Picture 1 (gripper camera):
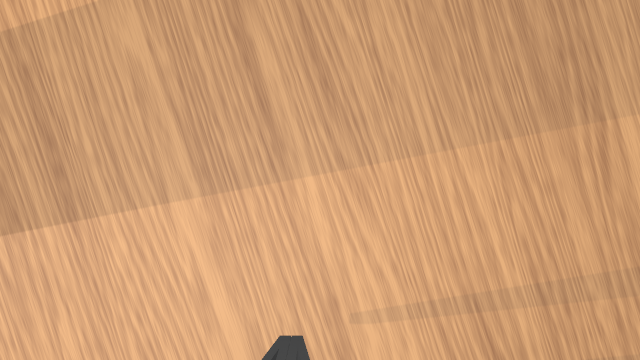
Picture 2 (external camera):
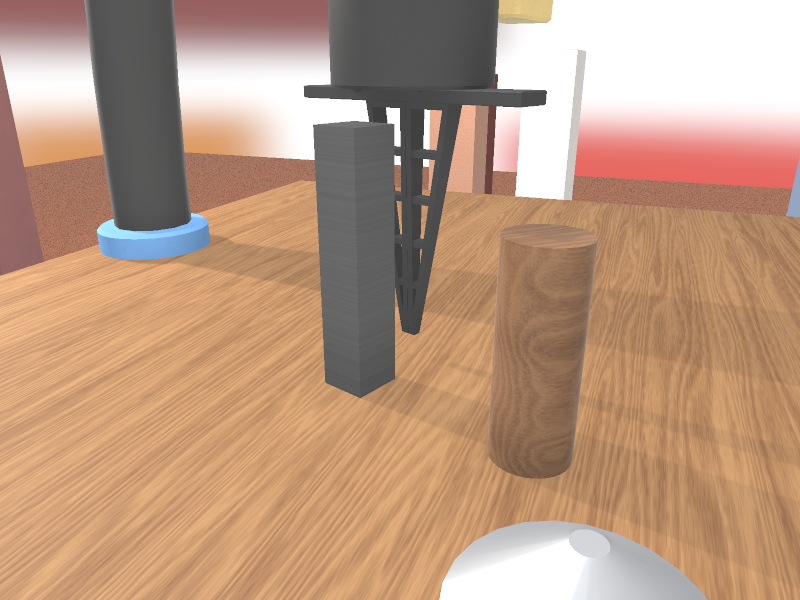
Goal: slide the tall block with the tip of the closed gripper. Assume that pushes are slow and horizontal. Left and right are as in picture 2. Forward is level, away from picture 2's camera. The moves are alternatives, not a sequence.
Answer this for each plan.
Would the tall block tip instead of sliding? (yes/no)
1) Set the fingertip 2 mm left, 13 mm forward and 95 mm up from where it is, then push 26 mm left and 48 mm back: yes
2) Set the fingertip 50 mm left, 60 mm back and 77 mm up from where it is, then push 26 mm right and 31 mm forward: yes
